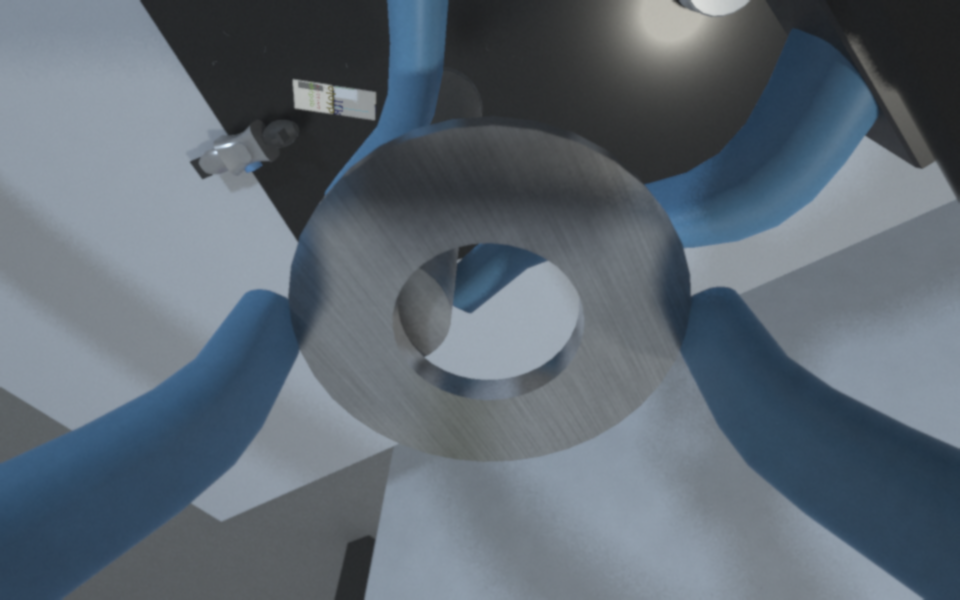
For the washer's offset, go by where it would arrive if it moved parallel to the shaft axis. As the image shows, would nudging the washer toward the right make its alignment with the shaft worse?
Yes
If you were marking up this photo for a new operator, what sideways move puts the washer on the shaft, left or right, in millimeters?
Left, 17.3 mm
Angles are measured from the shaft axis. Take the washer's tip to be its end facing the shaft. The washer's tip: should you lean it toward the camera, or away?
toward
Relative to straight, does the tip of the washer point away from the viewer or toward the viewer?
away
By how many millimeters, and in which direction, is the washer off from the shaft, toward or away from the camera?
5.1 mm toward the camera
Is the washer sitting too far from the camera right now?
No
